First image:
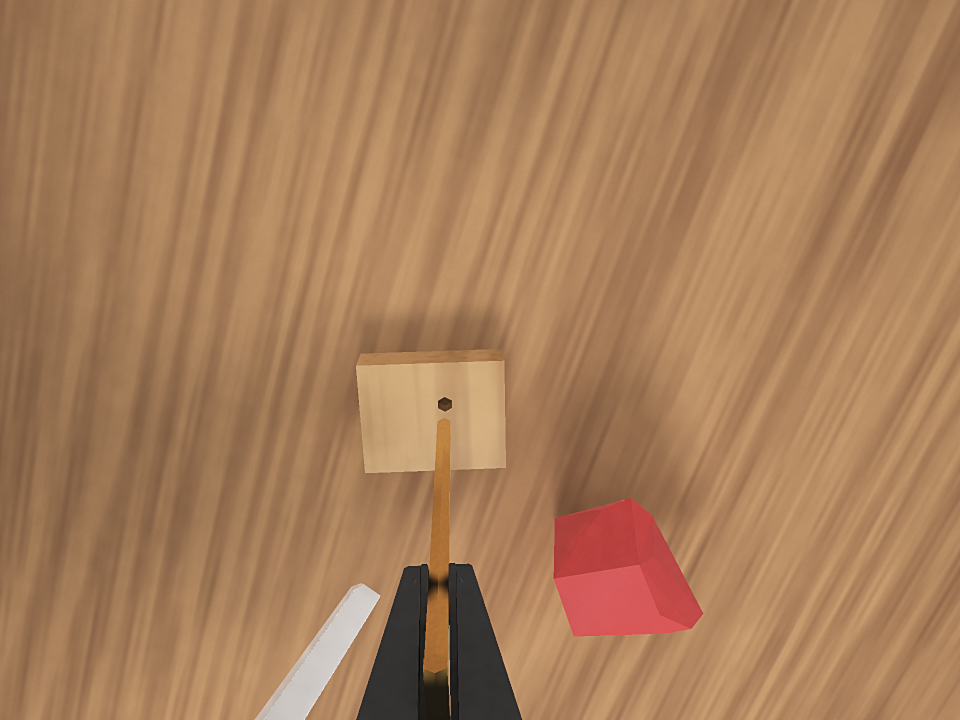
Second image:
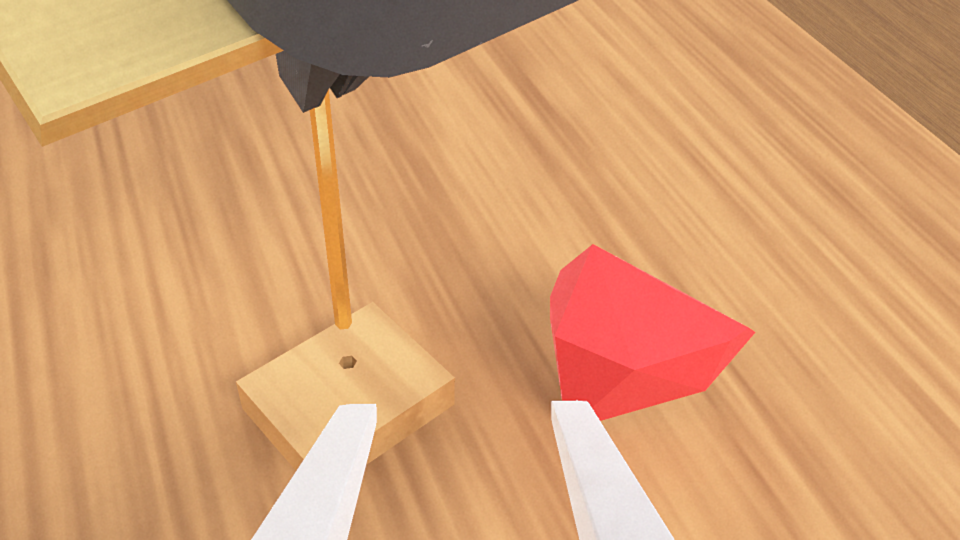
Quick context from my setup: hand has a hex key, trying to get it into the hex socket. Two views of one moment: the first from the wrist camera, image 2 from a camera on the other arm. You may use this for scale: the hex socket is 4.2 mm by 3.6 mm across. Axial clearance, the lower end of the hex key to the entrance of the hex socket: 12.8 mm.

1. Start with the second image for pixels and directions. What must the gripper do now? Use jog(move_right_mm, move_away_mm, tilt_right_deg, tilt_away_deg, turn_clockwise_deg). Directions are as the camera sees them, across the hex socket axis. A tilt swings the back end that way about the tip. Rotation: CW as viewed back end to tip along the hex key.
jog(0.0, 0.0, 0, 0, 0)
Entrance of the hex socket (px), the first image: (444, 404)
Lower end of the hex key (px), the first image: (444, 424)
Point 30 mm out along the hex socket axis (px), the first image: (443, 455)
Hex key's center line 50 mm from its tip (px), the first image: (440, 537)
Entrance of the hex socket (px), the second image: (347, 362)
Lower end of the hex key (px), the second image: (343, 324)
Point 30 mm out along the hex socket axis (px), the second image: (337, 268)
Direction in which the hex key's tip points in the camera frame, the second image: [-0.03, 0.71, 0.70]
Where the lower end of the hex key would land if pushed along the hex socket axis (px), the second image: (347, 362)
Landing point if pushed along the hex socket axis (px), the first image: (444, 404)

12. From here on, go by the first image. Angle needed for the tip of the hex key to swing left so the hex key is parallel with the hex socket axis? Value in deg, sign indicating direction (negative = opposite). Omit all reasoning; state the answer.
0
